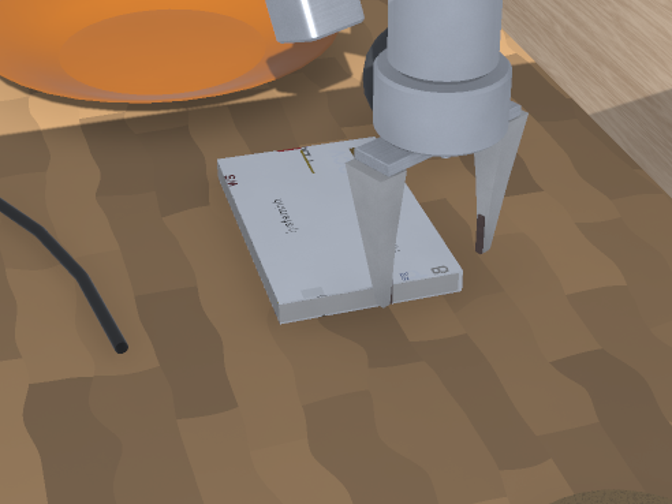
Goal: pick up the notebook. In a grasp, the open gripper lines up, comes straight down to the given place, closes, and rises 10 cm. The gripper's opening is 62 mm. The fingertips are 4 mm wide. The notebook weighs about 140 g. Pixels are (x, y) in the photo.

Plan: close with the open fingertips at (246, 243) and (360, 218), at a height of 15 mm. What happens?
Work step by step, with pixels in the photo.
Way in: clear.
Between the pads: nothing. They close 2 mm short of it.
Answer: The fingers miss it, and close on air.
